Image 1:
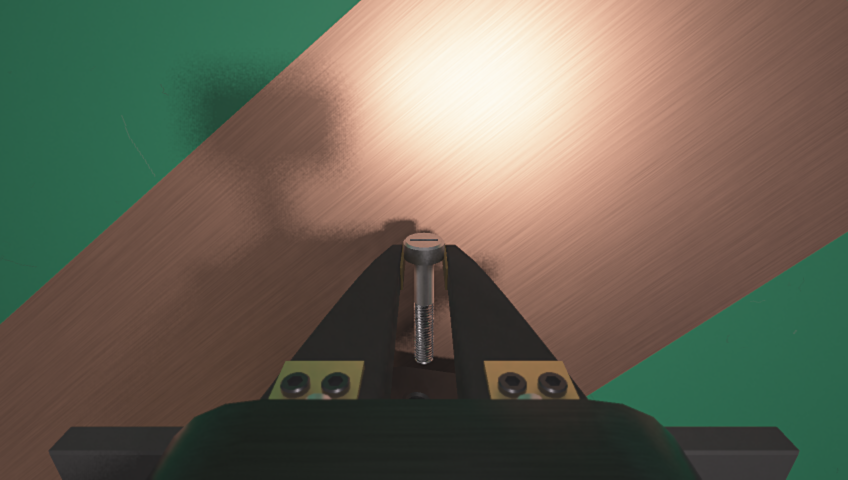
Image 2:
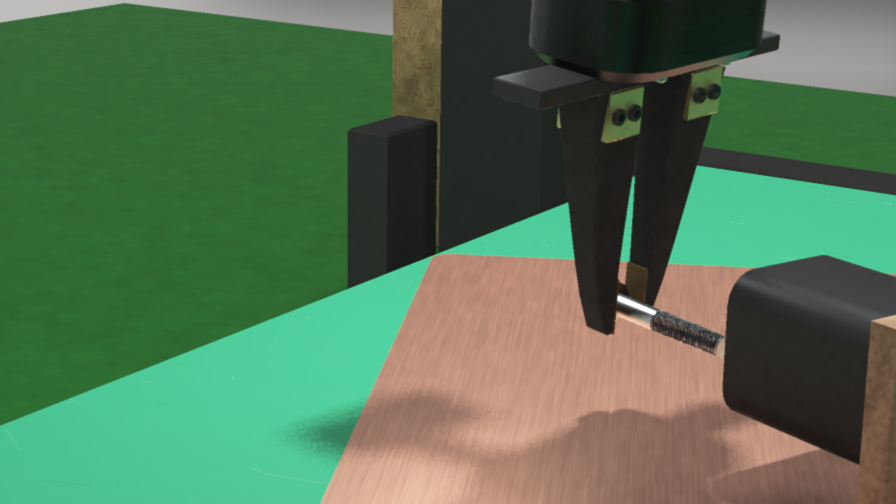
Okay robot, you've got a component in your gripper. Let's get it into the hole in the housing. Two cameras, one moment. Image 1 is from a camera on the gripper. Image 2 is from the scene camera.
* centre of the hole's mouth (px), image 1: (418, 400)
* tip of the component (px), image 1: (424, 358)
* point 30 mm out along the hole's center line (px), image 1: (433, 337)
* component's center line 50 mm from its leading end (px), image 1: (424, 250)
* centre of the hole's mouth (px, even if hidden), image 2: (754, 331)
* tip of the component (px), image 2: (723, 347)
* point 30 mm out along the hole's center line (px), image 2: (692, 308)
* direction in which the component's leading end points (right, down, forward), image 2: [0.71, 0.30, -0.63]
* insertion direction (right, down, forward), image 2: [0.57, 0.23, -0.78]
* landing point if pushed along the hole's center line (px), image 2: (752, 358)
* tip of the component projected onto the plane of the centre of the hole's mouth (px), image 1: (417, 386)

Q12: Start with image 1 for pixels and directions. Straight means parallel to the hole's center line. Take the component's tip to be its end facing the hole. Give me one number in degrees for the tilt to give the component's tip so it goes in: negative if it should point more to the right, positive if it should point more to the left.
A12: +10°

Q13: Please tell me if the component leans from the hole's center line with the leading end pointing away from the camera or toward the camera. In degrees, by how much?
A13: away, 8°

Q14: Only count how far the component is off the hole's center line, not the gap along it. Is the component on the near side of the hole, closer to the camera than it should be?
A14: No

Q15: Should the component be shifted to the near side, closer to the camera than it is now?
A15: Yes

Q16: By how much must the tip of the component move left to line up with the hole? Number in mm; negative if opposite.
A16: -1.7
